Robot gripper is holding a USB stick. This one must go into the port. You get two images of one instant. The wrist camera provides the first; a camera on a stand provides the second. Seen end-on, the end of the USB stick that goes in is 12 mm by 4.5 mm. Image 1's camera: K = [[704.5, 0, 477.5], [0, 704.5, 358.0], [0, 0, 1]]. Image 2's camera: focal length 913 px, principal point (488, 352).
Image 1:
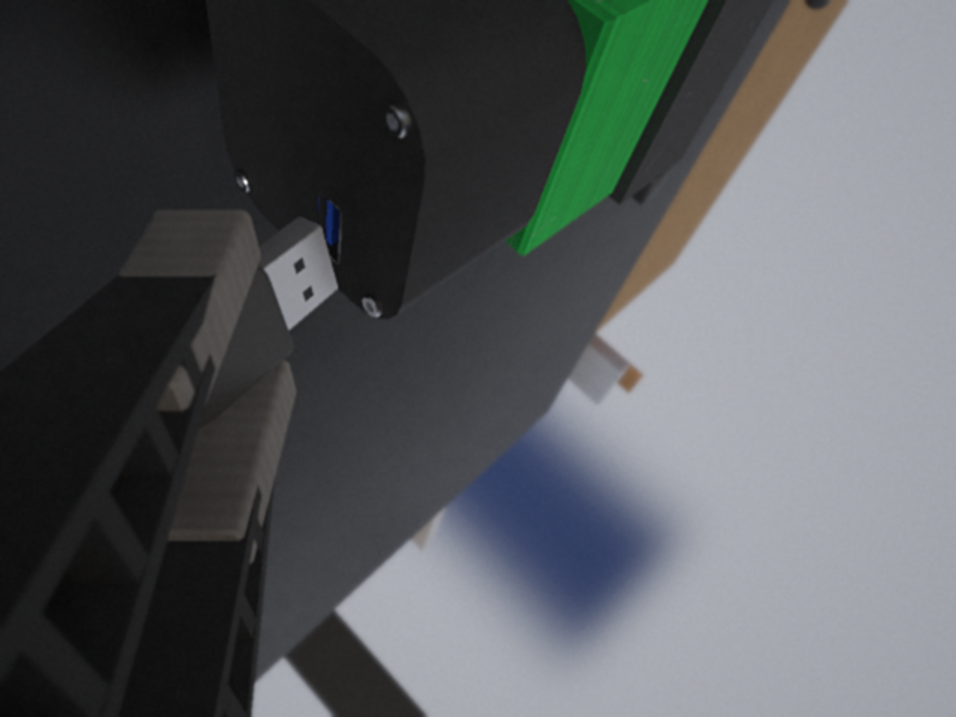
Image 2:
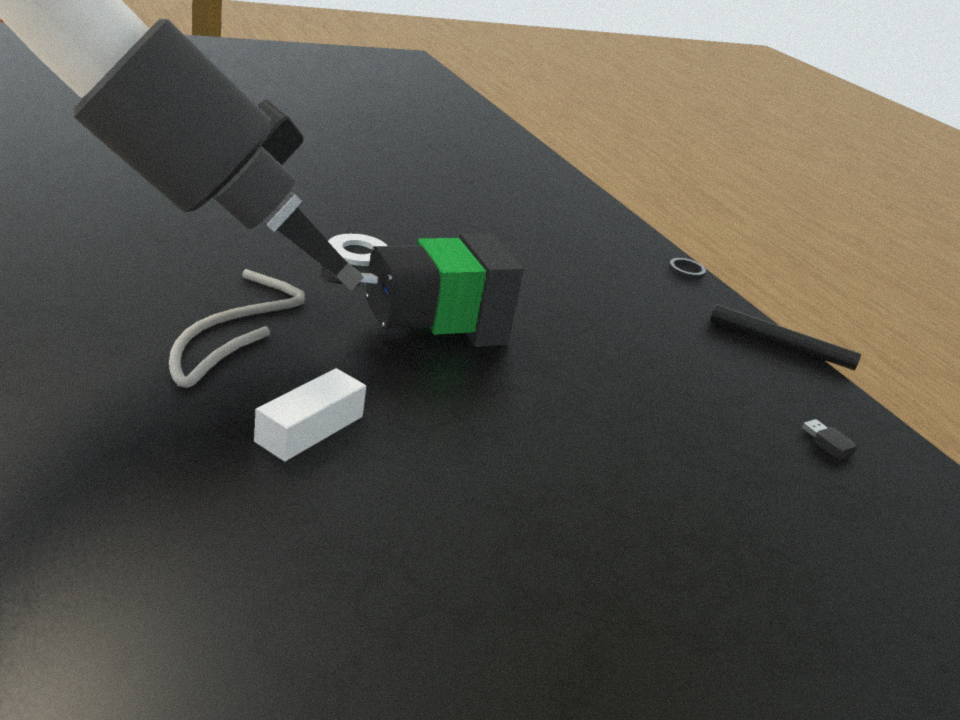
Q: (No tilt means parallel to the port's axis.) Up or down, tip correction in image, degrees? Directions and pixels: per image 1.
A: Down 7.1°
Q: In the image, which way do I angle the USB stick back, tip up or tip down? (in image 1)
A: Tip down
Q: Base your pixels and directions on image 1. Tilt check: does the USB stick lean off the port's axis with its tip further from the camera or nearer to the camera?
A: Further
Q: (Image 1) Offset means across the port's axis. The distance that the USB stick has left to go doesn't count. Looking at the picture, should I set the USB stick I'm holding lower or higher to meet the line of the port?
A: higher
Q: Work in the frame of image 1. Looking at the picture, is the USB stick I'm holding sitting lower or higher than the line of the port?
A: lower
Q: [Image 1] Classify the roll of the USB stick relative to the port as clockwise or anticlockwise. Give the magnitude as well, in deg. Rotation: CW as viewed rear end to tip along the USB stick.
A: 17.7° anticlockwise
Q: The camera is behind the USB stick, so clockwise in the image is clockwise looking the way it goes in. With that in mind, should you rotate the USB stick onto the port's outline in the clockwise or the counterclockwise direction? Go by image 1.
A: Rotate it in the clockwise direction.
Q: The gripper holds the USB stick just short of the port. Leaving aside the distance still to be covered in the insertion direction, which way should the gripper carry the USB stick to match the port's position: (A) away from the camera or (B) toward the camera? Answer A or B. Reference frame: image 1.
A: A
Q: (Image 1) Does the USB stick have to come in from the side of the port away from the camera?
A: No
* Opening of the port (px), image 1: (329, 228)
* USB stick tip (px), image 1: (319, 252)
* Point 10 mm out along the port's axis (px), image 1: (277, 258)
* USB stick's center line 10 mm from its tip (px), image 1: (270, 291)
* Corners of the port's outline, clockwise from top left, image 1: (319, 191), (340, 211), (337, 263), (318, 244)
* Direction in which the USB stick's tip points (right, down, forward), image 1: [0.57, -0.63, 0.53]
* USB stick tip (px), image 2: (374, 278)
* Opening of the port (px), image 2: (385, 289)
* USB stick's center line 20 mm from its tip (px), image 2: (344, 275)
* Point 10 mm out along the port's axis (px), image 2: (370, 289)
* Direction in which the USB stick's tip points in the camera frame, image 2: [0.87, 0.06, 0.49]
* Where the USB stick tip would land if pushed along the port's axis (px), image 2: (384, 278)
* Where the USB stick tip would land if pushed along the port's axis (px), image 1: (353, 233)
